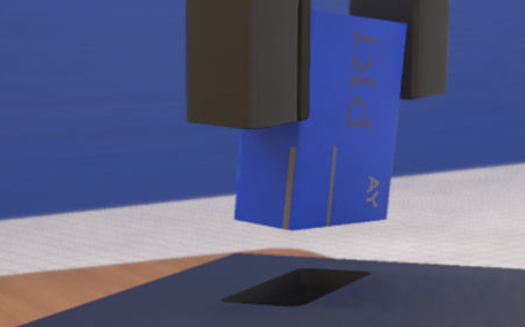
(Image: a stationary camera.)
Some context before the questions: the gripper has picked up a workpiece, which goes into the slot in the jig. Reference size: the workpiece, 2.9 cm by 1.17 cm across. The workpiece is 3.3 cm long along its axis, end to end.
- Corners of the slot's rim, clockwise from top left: (215, 301), (300, 267), (375, 271), (299, 307)
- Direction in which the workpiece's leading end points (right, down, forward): [-0.10, 0.99, 0.10]
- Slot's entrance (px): (300, 285)
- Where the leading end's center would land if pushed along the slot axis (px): (314, 286)
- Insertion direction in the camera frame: [0.01, 0.99, 0.11]
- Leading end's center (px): (313, 219)

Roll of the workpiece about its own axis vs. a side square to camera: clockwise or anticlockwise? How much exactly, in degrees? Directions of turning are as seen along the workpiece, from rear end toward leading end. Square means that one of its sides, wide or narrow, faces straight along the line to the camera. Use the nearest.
34° clockwise
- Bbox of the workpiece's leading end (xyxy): [230, 209, 389, 231]

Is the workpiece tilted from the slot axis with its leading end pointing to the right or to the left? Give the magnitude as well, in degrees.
6° left

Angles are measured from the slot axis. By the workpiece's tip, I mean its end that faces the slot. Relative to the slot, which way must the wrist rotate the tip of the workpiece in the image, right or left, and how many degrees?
Right, 6 degrees
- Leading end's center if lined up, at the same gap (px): (299, 219)
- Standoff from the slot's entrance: 11.2 mm
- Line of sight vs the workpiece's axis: 82°

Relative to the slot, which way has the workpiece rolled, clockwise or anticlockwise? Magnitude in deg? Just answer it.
10° clockwise
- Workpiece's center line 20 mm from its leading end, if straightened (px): (311, 97)
